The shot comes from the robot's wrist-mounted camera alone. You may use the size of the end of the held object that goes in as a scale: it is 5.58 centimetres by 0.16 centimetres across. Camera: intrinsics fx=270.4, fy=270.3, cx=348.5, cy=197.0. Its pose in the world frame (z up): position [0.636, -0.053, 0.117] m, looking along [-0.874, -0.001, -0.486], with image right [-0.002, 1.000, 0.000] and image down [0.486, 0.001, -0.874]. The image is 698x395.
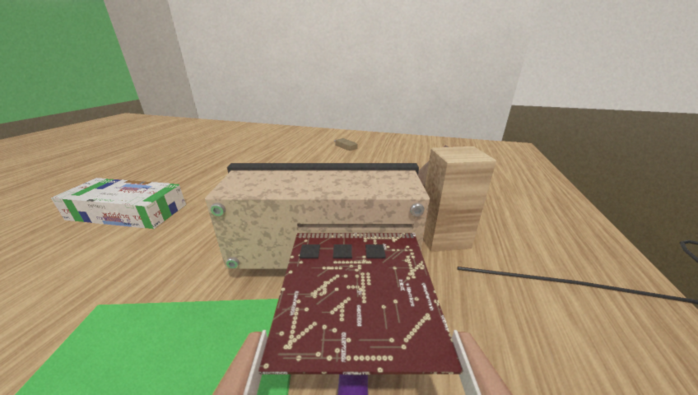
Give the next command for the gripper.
It's lined up and straight, so push it straight in.

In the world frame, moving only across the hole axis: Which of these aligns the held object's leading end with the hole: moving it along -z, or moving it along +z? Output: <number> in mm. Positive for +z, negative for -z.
-0.4

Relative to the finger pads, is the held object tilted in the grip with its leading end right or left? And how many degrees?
0°

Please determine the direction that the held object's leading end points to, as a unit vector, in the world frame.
[-1.00, 0.00, 0.00]

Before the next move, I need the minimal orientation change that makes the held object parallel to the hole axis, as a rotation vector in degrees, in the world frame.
[0, 0, 0]

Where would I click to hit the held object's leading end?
[355, 234]

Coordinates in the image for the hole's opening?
[355, 226]

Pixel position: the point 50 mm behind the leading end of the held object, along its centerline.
[359, 329]

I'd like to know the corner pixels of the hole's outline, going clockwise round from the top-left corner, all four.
[297, 223], [413, 223], [413, 229], [297, 229]

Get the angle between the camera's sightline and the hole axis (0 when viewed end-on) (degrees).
35°

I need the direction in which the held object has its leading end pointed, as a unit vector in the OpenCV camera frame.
[0.00, -0.49, 0.87]

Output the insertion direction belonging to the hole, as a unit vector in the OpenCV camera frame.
[0.00, -0.49, 0.87]

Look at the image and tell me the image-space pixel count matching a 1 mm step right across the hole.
2.0

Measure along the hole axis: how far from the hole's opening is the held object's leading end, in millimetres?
6.5 mm

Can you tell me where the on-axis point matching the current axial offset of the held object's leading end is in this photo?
[355, 234]

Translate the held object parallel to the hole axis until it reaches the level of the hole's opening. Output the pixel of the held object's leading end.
[355, 226]
